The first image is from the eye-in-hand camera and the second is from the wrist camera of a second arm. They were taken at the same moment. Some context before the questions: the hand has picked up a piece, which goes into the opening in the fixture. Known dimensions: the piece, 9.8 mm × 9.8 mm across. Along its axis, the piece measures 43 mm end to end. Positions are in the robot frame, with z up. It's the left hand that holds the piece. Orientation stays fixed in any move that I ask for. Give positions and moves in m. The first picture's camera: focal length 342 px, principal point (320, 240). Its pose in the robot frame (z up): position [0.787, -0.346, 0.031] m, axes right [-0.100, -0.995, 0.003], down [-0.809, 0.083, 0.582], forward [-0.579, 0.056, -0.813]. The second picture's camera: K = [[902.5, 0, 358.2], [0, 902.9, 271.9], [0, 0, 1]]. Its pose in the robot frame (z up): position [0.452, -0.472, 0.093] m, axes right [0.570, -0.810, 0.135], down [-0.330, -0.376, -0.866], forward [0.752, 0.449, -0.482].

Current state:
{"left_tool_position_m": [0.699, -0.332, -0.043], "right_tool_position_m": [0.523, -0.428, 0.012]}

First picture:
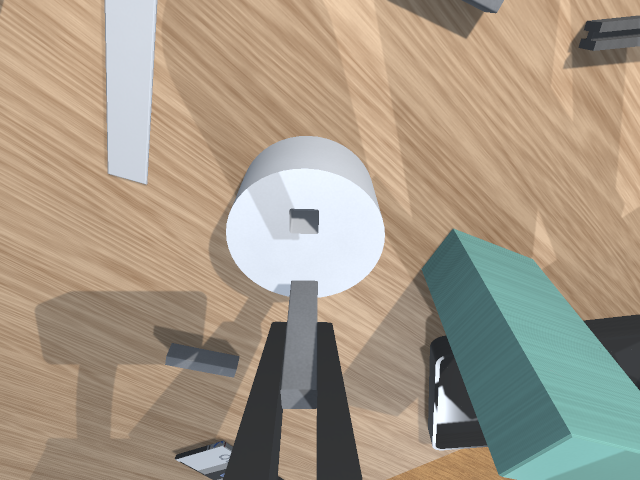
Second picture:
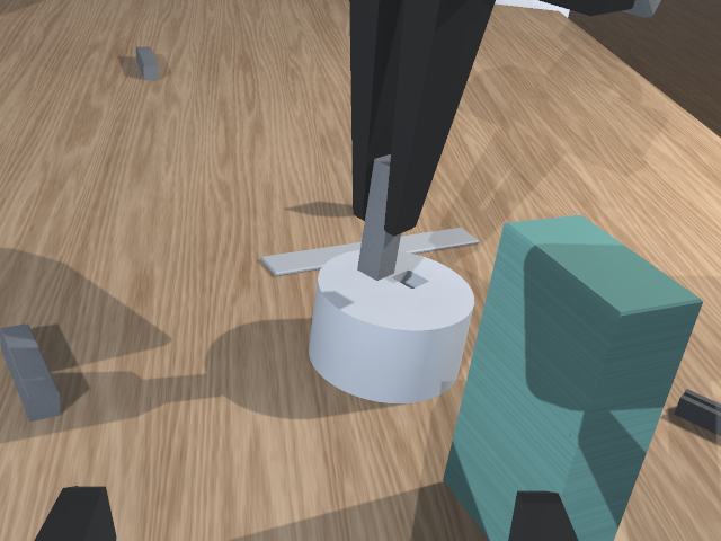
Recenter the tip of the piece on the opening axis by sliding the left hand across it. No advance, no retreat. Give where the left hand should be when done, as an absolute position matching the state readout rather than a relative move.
[0.722, -0.334, -0.043]
